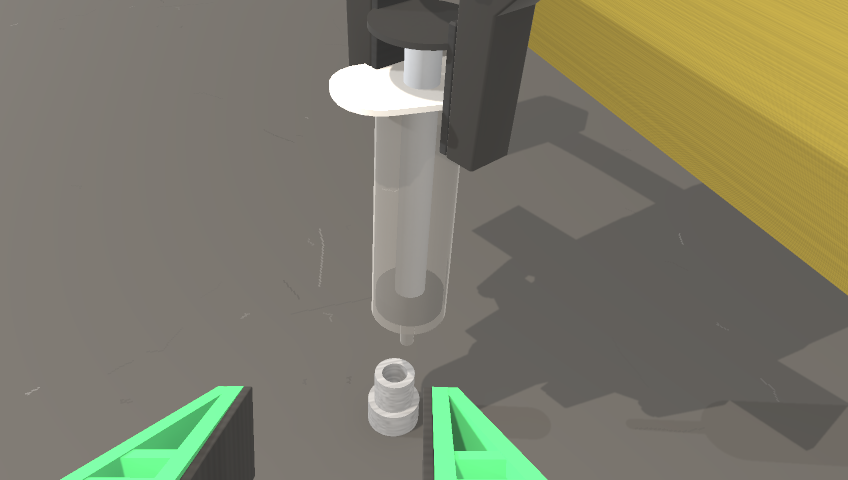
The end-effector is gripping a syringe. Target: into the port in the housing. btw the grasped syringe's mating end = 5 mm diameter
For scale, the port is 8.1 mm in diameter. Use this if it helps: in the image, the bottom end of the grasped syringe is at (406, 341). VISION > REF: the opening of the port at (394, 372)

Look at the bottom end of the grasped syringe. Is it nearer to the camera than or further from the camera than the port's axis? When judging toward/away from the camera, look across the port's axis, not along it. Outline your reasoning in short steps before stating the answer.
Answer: Lower end at (406, 341), port at (394, 372)
Gap along the axis ≈ 12.8 mm
Pushed straight in, it lands at (405, 369)
Its miss has a component of 3.6 px further from the camera
Scale that way ≈ 2.36 px/mm
Offset = 3.6 / 2.36 = 1.5 mm
Answer: further
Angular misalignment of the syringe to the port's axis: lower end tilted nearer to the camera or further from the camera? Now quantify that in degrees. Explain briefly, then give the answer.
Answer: If it were straight, the syringe would be seen about 45° from end-on
It's seen about 44° from end-on
Its upper end leans 45 - 44 = 1° nearer to the camera, so its lower end points further from the camera
Answer: further, 1 degree
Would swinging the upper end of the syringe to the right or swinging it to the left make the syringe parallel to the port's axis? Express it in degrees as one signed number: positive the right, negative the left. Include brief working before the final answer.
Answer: Lower end at (406, 341)
50 mm back along its center line: (414, 209)
If it were straight, that would be at (413, 208)
The difference has a component of 1.0 px to the right
At about 3.74 px/mm, that's 1.0 / 3.74 = 0.3 mm
Its upper end leans asin(0.3 / 50) = 0° that way
Answer: 0
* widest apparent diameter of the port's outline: 25 px
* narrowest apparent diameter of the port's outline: 19 px
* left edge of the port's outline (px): (382, 372)
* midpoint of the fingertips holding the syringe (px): (425, 125)
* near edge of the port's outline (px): (394, 382)
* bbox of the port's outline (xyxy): [382, 363, 407, 382]
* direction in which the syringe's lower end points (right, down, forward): [-0.06, 0.79, 0.61]
